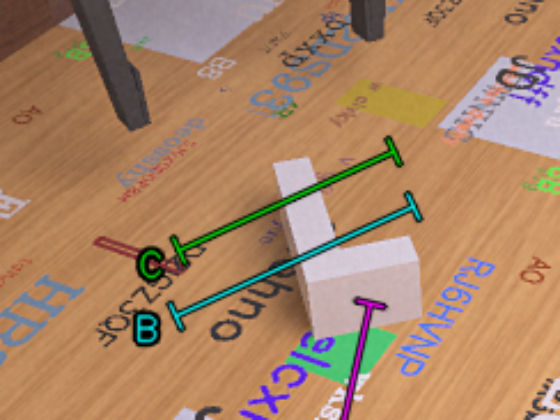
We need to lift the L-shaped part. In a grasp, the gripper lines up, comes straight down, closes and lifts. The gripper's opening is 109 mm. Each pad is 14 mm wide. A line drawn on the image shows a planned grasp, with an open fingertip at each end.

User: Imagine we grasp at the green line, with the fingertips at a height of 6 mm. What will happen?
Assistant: It slips out as the fingers close.
